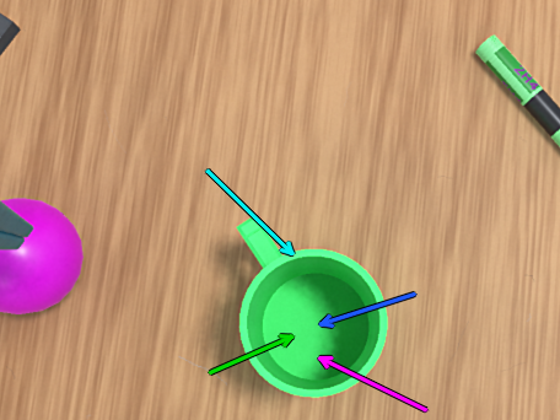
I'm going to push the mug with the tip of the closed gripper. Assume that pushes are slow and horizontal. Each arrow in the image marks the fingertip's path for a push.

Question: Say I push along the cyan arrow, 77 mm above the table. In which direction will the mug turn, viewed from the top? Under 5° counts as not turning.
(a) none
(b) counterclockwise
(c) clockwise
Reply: c
